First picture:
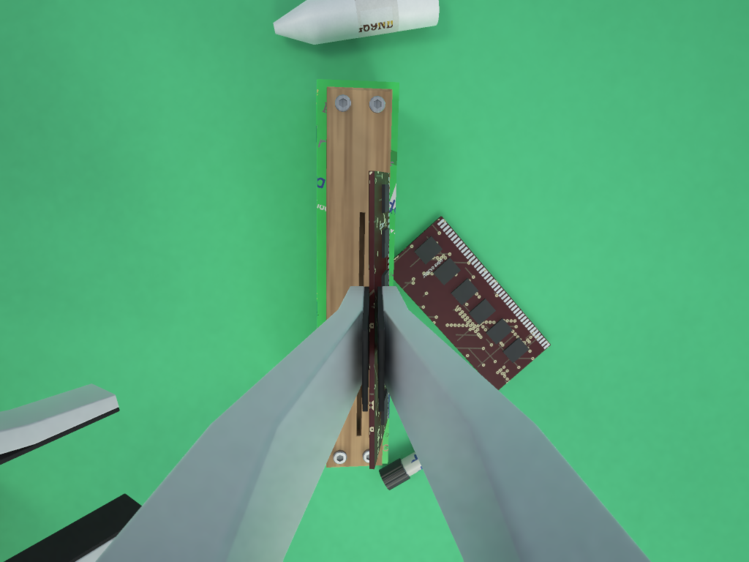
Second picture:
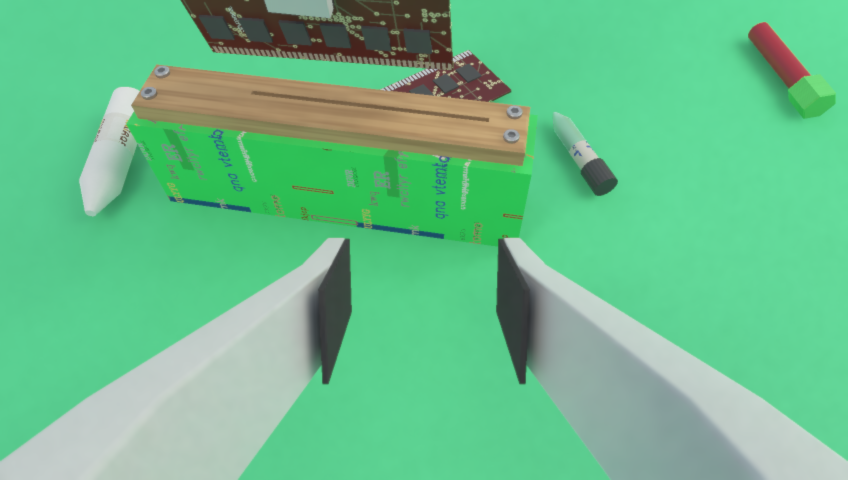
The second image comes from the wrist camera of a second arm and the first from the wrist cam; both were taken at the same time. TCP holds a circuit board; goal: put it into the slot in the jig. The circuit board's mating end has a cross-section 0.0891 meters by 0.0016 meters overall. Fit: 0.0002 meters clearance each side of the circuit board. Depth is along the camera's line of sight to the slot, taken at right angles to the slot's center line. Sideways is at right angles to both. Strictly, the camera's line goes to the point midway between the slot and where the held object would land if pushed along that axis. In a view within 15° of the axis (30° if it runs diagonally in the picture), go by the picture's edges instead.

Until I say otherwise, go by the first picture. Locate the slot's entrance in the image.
(360, 329)
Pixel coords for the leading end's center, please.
(386, 300)
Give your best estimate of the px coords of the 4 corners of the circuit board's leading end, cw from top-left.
(385, 179), (389, 179), (388, 411), (384, 411)
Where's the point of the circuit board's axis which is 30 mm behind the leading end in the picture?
(375, 322)
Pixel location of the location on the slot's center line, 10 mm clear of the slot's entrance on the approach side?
(362, 337)
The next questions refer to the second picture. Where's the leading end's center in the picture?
(330, 59)
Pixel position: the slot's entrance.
(368, 105)
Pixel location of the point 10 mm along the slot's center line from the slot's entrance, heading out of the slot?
(365, 84)
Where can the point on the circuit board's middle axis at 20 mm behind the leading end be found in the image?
(317, 22)
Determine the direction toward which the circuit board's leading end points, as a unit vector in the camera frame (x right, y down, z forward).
[0.07, 0.34, 0.94]
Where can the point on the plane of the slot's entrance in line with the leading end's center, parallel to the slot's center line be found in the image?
(335, 86)
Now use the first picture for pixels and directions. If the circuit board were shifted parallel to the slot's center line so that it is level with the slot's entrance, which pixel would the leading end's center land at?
(382, 292)
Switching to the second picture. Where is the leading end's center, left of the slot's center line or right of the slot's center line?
left
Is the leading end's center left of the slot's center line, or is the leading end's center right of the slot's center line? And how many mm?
left, 11.0 mm
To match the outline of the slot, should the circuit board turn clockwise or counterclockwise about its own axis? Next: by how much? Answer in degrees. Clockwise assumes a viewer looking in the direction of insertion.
clockwise, 1°
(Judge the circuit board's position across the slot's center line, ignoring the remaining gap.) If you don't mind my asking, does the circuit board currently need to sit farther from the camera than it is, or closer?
closer
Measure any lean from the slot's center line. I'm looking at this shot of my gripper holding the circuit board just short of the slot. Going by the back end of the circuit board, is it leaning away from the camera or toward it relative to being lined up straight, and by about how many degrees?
Toward the camera, 13°
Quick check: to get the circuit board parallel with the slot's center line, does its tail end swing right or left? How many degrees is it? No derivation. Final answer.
right, 6°
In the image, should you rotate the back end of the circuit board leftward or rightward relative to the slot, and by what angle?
Rightward, 6°
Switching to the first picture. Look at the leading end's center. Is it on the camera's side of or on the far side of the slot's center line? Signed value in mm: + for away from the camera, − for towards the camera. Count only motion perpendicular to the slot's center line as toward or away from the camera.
-10.4
